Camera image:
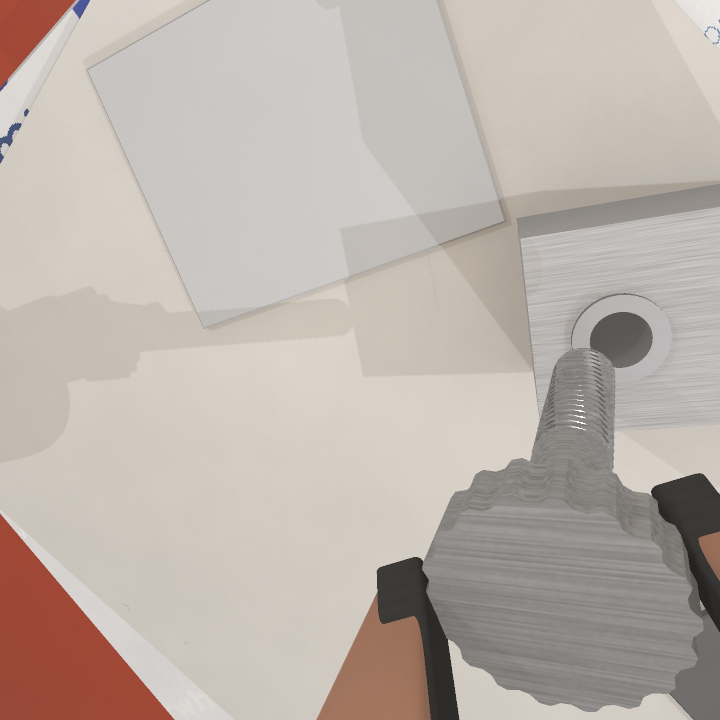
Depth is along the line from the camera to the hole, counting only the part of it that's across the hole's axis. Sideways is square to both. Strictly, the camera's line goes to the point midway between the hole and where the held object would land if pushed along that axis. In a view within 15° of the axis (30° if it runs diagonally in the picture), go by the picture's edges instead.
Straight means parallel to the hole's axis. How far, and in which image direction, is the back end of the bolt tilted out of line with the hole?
10° to the left
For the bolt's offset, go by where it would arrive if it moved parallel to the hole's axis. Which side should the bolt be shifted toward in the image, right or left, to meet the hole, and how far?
Right, 9.3 mm
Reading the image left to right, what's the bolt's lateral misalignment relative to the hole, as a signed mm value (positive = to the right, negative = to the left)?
-9.3 mm
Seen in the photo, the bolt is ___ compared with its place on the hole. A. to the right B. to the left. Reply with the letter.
B
